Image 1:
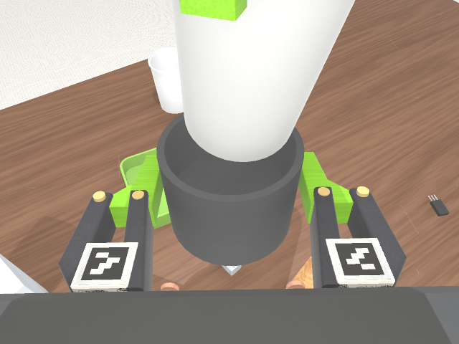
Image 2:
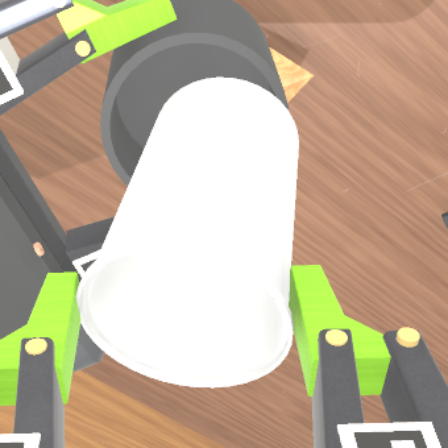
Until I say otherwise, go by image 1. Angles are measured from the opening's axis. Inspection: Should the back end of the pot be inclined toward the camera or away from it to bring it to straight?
The back end should be inclined 15° away from the camera.

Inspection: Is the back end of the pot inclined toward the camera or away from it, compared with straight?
The back end is inclined 15° toward the camera.

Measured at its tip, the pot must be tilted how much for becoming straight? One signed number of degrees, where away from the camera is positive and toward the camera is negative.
-15°

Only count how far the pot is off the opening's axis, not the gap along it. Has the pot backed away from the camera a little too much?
Yes

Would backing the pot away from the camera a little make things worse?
Yes

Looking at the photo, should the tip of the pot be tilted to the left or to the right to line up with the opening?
To the right.

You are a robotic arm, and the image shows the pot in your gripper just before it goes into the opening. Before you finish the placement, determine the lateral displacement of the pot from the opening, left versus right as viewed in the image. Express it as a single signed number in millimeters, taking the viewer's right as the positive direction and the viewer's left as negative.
+3.6 mm

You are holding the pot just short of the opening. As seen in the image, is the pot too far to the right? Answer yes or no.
Yes
